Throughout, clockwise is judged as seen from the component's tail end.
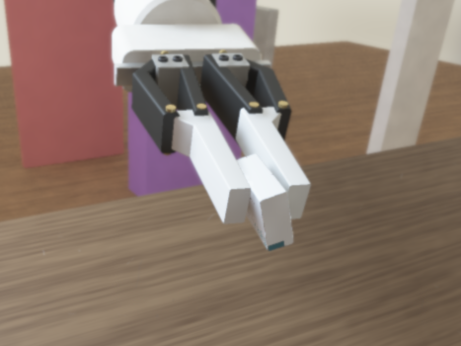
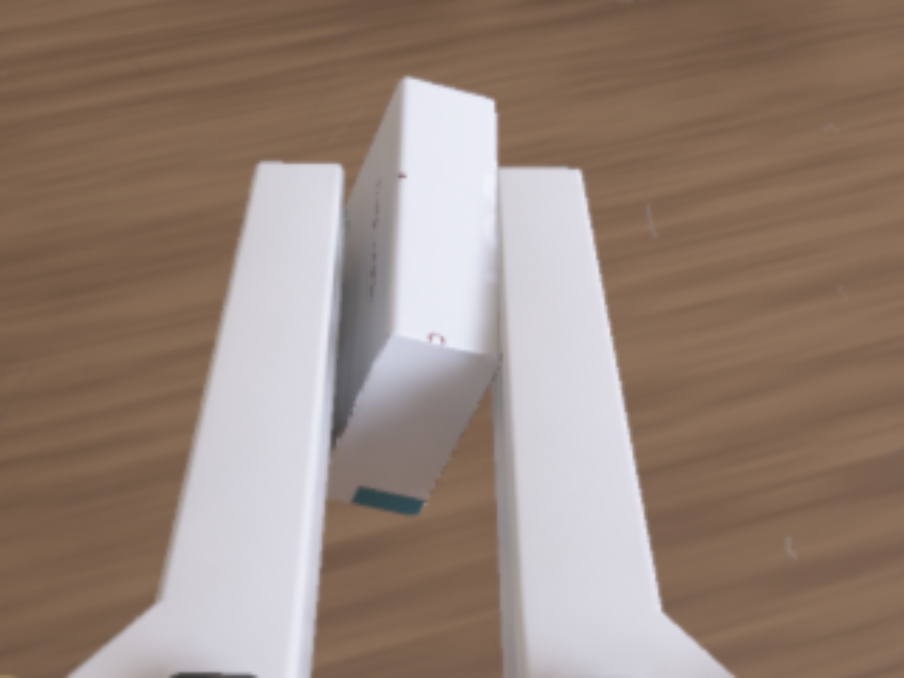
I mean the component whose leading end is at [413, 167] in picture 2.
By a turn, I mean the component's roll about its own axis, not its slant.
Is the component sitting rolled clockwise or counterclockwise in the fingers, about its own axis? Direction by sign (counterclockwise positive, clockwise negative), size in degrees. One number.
-17.4

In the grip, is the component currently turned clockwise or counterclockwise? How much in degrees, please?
17.4° clockwise
